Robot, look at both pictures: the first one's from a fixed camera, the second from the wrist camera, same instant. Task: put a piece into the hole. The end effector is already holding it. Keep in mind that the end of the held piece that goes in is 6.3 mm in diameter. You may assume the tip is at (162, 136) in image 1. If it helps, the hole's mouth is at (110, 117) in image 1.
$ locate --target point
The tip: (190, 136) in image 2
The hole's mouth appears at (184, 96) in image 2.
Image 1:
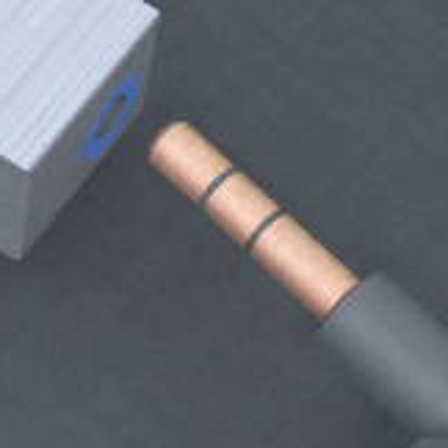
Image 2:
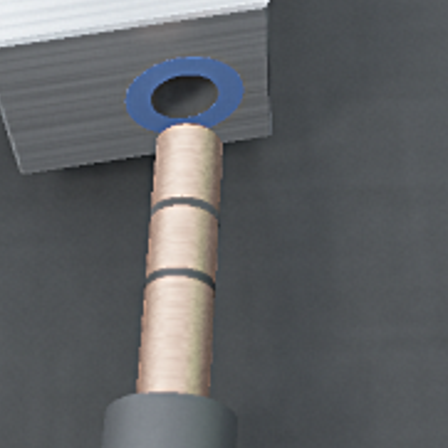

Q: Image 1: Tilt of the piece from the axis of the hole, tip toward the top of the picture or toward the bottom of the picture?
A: Up
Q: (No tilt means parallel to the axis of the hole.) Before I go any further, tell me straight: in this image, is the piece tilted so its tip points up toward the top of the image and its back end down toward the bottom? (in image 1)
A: Yes
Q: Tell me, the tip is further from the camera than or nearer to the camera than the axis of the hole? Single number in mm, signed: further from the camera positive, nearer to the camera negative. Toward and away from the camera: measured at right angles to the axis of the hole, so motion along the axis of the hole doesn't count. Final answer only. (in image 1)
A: -2.8
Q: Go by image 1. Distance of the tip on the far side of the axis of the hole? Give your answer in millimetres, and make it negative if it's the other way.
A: -2.8
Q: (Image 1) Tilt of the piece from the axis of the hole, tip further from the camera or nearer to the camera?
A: Further
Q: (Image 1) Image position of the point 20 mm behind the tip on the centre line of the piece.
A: (285, 250)
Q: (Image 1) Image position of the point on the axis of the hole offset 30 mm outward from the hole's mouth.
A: (326, 249)
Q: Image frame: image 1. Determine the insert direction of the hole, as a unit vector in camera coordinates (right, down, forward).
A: [-0.81, -0.50, 0.31]
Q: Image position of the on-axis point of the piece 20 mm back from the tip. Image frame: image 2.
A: (178, 317)
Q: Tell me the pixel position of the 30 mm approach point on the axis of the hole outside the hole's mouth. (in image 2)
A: (235, 354)
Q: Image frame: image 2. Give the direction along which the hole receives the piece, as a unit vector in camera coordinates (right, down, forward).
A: [-0.19, -0.88, 0.43]
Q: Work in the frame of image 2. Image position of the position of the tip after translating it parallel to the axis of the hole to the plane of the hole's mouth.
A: (179, 77)
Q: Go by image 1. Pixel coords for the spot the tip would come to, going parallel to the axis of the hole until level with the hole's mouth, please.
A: (111, 105)
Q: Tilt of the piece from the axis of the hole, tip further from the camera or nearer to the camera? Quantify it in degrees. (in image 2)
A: 0 deg
